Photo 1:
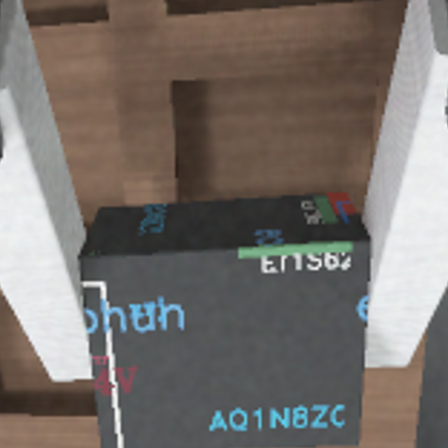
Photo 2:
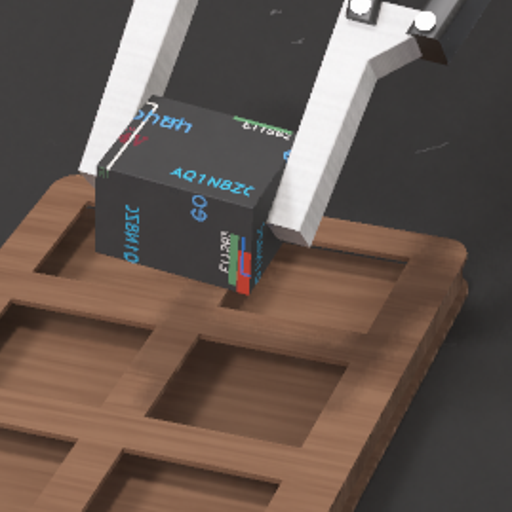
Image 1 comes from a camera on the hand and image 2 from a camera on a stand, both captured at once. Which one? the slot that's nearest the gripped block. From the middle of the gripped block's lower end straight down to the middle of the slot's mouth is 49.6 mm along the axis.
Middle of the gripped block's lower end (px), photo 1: (223, 293)
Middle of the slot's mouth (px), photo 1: (271, 161)
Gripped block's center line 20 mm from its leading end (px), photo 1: (225, 344)
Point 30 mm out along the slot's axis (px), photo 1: (261, 201)
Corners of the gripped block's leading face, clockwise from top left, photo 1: (99, 207), (345, 191), (337, 372), (118, 381)
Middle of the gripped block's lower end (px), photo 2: (198, 236)
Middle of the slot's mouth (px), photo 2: (248, 389)
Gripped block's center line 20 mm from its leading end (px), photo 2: (200, 164)
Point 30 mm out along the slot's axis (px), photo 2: (239, 286)
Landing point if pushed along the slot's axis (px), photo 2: (215, 409)
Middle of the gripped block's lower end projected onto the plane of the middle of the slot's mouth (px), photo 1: (249, 208)
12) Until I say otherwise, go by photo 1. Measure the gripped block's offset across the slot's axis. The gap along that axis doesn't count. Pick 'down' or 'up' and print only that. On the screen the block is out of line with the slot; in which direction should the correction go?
up
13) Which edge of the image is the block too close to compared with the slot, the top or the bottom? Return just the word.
bottom
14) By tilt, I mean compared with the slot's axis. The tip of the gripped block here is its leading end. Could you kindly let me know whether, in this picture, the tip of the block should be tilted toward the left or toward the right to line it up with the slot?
The tip should be tilted toward the right.
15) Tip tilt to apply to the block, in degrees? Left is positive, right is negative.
-7°
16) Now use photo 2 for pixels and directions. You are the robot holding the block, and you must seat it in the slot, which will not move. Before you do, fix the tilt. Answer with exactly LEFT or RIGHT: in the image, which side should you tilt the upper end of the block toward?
LEFT
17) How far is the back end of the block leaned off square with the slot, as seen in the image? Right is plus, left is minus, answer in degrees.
6°
